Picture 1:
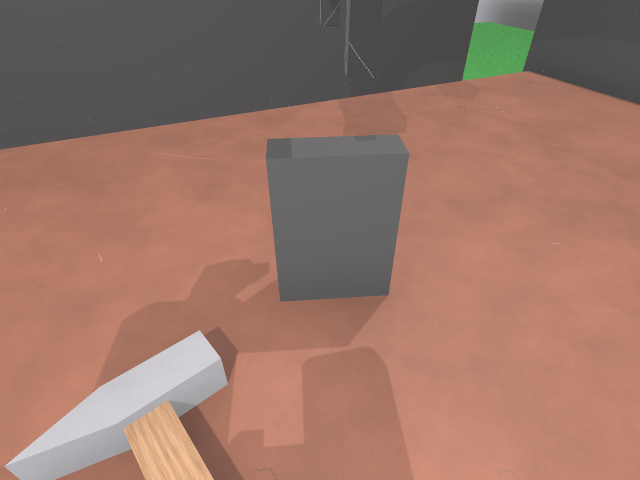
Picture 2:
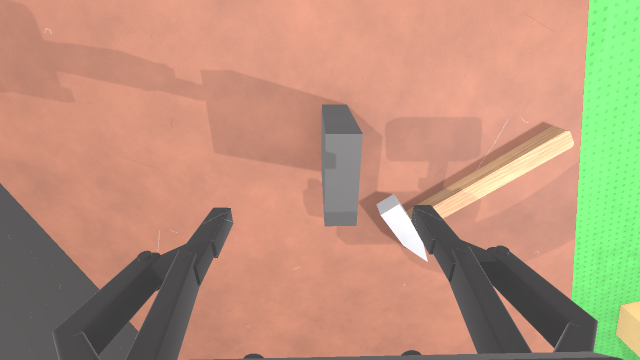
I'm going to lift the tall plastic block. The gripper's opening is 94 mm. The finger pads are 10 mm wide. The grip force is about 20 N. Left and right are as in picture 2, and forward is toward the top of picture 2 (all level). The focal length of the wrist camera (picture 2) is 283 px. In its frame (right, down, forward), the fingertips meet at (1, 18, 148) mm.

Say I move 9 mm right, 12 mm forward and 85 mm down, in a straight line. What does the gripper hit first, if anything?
Nothing
